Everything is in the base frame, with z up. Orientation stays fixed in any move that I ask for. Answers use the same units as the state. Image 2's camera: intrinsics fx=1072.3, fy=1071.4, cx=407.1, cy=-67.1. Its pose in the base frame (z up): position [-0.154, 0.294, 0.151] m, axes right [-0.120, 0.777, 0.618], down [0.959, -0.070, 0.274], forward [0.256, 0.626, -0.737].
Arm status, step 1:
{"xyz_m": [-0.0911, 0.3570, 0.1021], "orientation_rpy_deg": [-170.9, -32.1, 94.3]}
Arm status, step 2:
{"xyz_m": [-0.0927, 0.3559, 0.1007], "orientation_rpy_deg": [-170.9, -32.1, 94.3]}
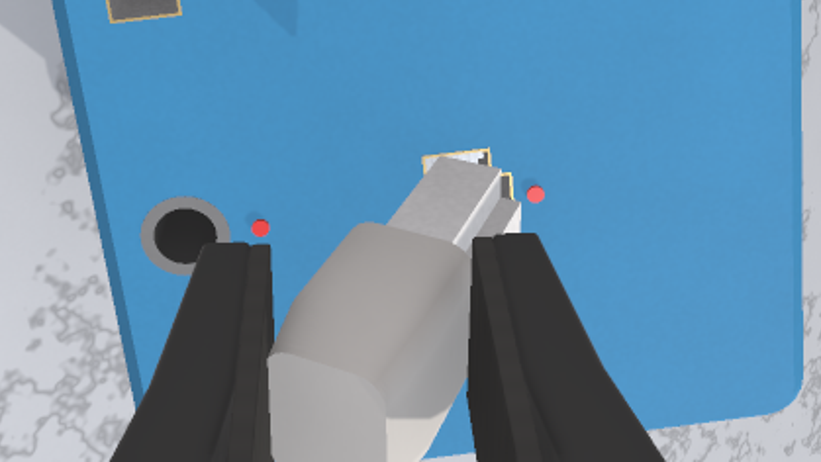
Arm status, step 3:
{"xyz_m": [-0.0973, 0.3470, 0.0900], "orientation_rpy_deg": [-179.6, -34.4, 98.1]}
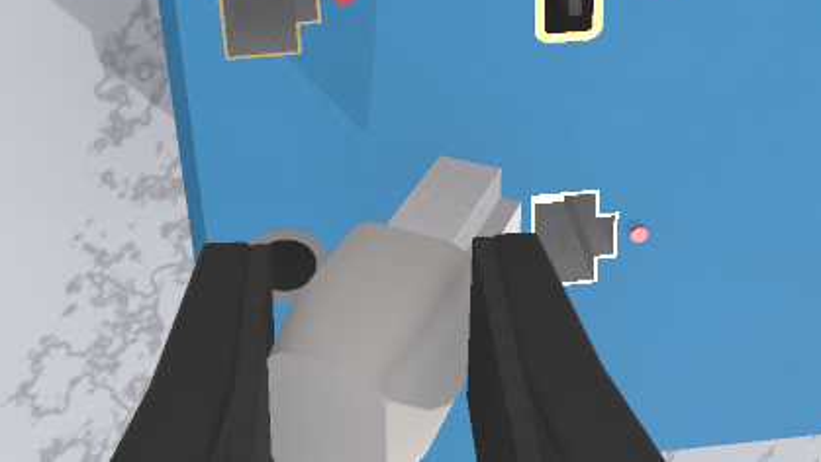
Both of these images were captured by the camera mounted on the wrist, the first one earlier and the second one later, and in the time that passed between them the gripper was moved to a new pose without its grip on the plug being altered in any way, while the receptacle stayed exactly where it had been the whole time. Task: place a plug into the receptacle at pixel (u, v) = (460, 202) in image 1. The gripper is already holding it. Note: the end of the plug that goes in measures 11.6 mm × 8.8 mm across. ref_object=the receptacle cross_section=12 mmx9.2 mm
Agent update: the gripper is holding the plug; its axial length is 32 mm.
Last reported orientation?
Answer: [-179.6, -34.4, 98.1]
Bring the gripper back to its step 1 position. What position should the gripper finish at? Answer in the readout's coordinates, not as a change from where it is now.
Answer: [-0.0911, 0.3570, 0.1021]
